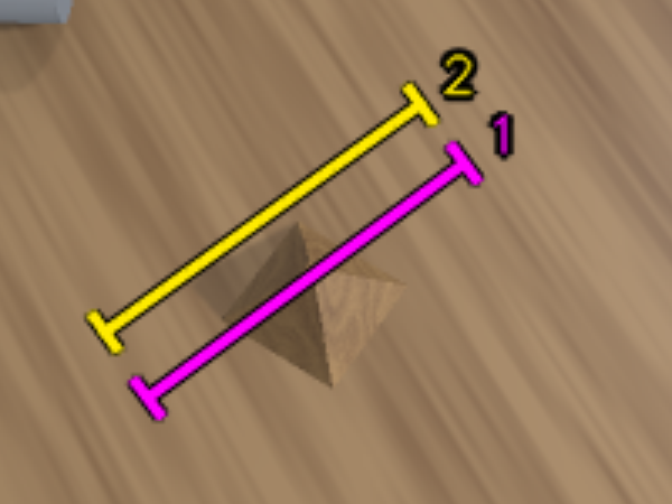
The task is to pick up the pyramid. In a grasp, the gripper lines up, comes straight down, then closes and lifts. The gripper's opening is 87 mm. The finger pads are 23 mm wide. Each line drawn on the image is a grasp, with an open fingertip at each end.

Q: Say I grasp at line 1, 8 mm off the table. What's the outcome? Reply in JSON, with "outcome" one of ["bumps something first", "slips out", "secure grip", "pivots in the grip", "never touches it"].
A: {"outcome": "slips out"}
